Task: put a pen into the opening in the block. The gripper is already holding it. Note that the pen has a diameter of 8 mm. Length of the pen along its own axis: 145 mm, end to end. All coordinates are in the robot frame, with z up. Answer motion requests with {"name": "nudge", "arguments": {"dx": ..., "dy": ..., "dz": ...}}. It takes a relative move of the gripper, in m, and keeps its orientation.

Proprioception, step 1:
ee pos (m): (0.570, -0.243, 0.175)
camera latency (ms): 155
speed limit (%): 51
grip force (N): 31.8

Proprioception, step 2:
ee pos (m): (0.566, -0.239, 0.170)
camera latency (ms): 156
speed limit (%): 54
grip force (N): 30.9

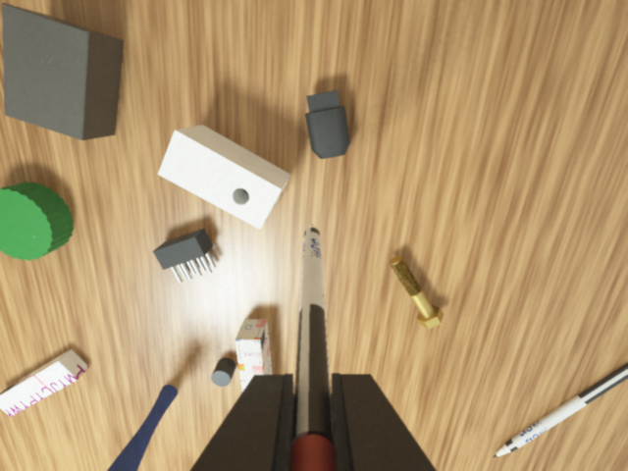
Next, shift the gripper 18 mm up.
{"name": "nudge", "arguments": {"dx": 0.000, "dy": 0.000, "dz": 0.018}}
